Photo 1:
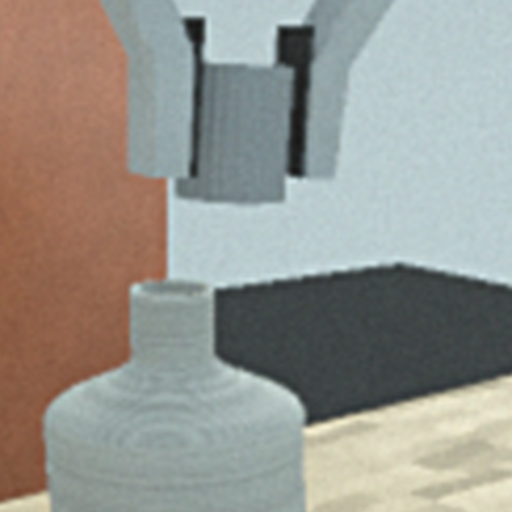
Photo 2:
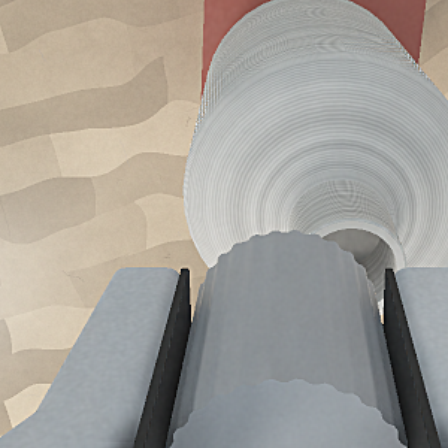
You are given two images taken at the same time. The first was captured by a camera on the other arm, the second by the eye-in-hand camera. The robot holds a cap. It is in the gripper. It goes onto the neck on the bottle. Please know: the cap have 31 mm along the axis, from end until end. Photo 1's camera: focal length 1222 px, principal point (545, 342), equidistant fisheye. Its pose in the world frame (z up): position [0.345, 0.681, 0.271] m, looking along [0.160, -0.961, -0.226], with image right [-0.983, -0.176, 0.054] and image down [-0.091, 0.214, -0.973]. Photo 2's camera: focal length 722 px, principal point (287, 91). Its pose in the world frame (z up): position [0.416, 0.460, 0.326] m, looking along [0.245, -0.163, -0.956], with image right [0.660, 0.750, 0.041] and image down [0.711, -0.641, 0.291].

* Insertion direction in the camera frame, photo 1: [-0.05, 0.97, 0.23]
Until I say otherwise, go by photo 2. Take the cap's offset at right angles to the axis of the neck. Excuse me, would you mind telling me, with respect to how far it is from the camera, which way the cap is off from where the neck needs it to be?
Too near the camera
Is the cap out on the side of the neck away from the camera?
No
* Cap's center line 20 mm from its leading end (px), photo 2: (286, 411)
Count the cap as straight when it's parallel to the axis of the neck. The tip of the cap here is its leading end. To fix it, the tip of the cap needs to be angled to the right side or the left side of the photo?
It needs to be angled to the left side.
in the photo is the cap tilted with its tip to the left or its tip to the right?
right
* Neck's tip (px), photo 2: (349, 271)
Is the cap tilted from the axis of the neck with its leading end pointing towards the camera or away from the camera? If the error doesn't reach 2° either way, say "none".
none
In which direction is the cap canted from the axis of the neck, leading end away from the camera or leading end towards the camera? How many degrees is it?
Away, 1°
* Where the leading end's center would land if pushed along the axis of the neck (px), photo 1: (228, 288)
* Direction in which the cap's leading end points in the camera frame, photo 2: [0.00, -0.29, 0.96]
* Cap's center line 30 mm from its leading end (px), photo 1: (237, 67)
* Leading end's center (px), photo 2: (286, 311)
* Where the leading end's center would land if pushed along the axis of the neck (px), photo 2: (281, 239)
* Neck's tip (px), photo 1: (172, 287)
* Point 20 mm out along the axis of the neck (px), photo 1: (172, 202)
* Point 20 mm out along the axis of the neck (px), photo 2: (366, 342)
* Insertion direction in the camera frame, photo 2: [-0.04, -0.29, 0.96]
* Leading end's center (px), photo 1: (229, 197)
